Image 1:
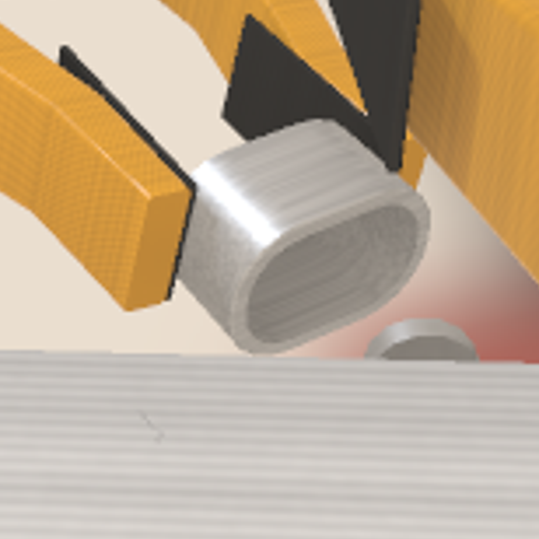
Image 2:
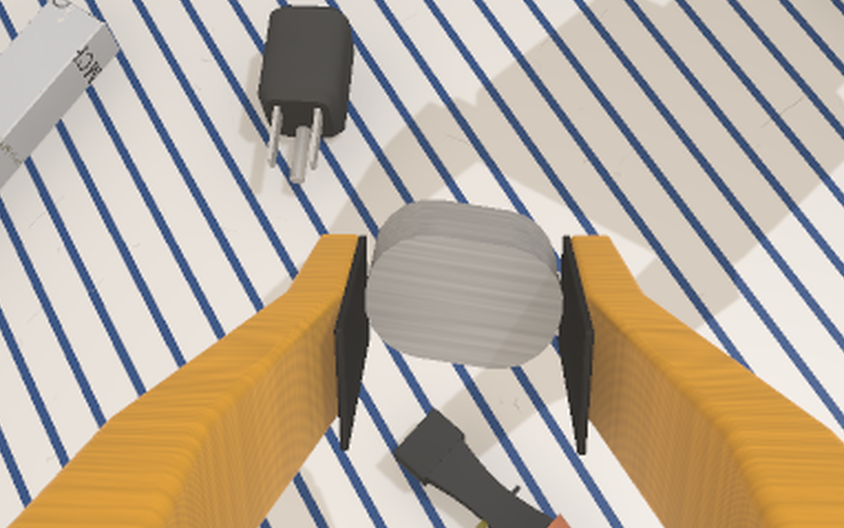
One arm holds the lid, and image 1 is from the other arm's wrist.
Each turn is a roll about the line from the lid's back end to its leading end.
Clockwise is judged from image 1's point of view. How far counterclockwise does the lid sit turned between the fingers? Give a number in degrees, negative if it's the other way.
10
